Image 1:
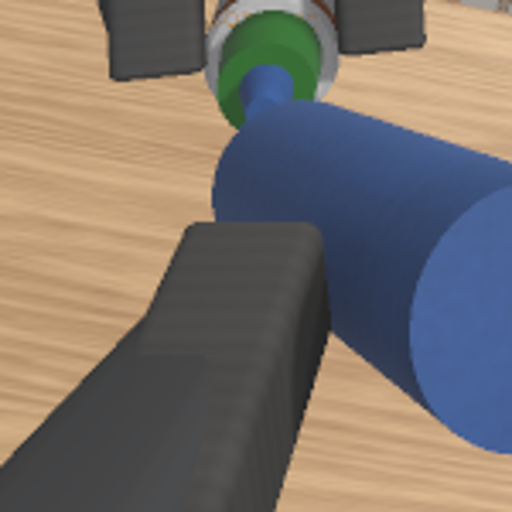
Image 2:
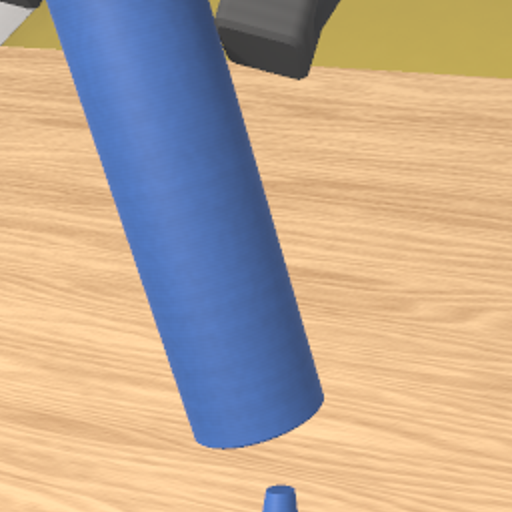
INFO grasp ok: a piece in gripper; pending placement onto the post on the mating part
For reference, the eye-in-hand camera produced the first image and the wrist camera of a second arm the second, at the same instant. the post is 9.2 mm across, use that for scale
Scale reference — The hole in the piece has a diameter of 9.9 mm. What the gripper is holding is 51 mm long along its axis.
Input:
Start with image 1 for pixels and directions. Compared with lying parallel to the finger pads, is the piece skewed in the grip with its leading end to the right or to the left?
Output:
Left
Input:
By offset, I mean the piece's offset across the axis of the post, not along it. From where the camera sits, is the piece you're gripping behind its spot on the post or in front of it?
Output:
Behind
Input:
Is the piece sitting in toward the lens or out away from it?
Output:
out
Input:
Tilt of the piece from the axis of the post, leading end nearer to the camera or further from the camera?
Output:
Further
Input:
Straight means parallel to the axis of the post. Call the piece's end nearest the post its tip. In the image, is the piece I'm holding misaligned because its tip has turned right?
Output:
No
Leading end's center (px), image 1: (297, 185)
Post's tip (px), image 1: (262, 113)
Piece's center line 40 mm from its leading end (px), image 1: (465, 276)
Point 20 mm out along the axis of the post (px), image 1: (248, 202)
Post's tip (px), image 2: (280, 489)
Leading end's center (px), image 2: (260, 417)
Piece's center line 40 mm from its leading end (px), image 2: (132, 9)
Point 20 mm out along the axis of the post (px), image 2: (284, 281)
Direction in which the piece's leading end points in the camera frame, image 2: [0.24, 0.93, 0.28]
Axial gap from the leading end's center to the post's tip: 5.9 mm
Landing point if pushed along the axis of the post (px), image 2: (259, 475)
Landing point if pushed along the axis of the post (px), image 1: (299, 160)
